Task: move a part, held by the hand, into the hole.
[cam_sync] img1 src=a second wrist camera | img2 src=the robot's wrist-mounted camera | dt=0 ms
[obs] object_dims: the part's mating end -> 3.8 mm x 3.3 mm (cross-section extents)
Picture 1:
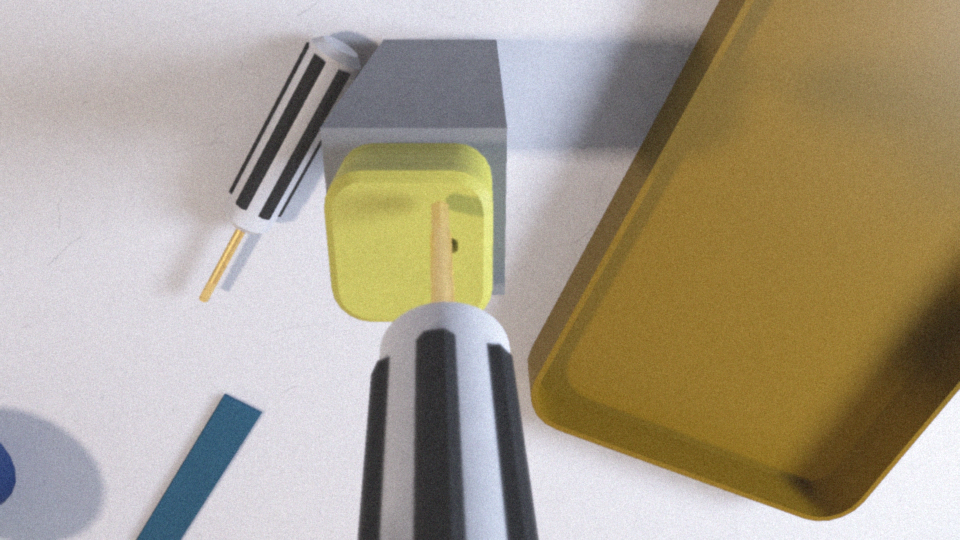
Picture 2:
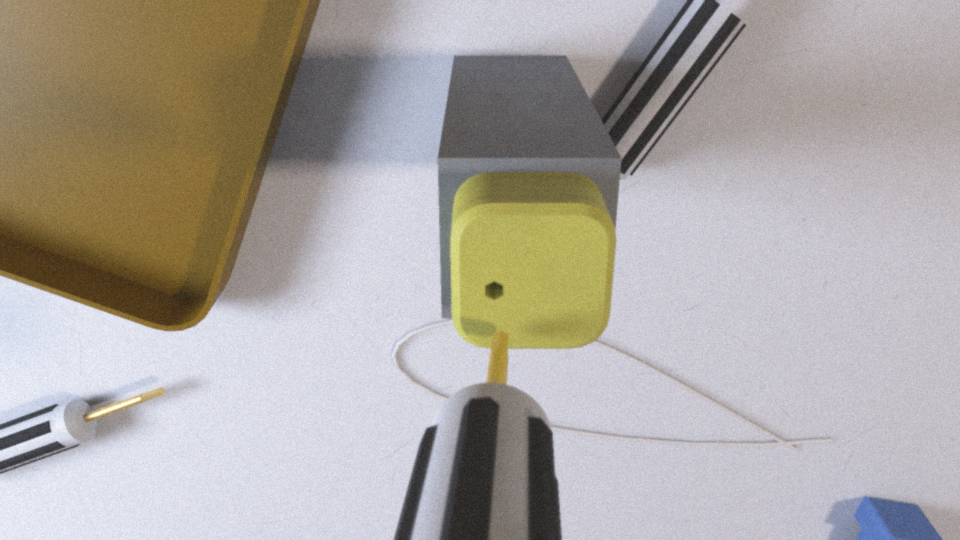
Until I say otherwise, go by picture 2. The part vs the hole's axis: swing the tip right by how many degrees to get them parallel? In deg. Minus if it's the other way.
-3
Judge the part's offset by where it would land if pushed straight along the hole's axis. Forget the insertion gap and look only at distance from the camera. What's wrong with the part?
Too far from the camera.
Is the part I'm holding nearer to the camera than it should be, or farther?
It's farther than it should be.
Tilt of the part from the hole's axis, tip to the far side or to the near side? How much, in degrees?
10° to the far side
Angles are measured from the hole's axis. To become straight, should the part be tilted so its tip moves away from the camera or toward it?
It should be tilted so its tip moves toward the camera.
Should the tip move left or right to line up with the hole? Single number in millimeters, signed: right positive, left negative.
-0.9
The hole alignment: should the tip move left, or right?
left
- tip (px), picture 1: (439, 208)
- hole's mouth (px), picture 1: (448, 245)
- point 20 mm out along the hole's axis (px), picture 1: (444, 291)
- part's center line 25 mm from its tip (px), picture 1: (442, 285)
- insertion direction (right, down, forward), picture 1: [0.00, -0.43, 0.90]
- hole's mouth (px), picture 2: (494, 290)
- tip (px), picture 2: (500, 338)
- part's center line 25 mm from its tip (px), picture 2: (495, 390)
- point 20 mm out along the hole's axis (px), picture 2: (496, 341)
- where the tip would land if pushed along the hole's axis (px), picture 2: (500, 329)
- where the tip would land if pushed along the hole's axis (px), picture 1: (440, 201)
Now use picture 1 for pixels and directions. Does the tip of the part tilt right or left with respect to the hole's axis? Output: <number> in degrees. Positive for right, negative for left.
-5
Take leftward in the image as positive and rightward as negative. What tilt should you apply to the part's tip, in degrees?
-5°
